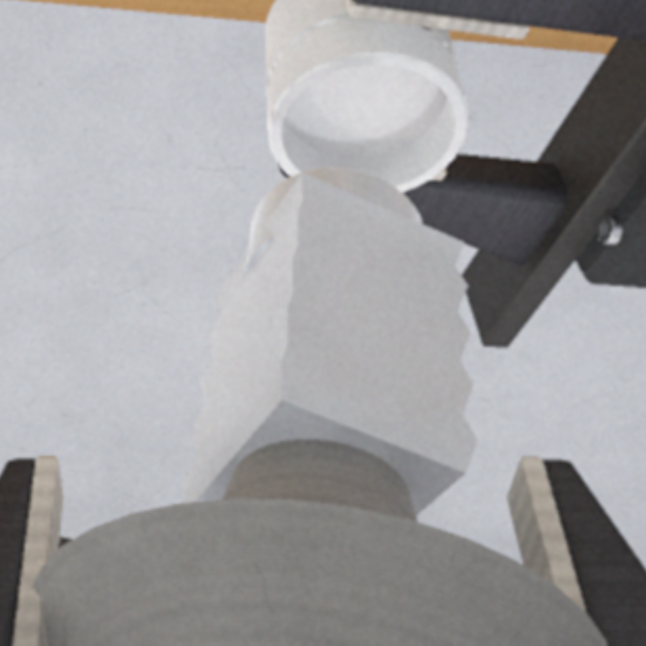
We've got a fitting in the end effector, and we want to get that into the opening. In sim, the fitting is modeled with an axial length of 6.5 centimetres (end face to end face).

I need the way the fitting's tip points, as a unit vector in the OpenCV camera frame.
[0.15, -0.63, 0.76]
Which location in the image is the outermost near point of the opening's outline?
(361, 65)
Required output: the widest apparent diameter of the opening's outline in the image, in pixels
175 px
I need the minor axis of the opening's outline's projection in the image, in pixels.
126 px
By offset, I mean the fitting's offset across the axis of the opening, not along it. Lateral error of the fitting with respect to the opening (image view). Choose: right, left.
Left
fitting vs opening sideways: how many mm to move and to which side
5.4 mm, right
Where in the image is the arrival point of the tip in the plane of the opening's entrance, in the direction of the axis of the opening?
(327, 121)
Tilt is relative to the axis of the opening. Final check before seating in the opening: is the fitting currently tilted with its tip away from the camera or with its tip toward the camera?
It is tilted with its tip 5° away from the camera.
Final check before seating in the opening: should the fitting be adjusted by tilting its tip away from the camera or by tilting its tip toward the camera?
It should be adjusted by tilting its tip 5° toward the camera.
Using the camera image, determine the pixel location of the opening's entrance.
(367, 131)
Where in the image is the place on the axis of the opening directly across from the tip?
(382, 239)
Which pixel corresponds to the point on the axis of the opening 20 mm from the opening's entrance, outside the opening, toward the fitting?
(381, 238)
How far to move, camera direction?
2.9 mm away from the camera.
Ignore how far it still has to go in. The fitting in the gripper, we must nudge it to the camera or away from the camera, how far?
Away from the camera, 2.9 mm.
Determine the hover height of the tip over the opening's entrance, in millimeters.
20.2 mm
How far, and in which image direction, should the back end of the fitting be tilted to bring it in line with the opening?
6° to the right
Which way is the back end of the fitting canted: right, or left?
It's canted left.
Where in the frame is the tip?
(337, 228)
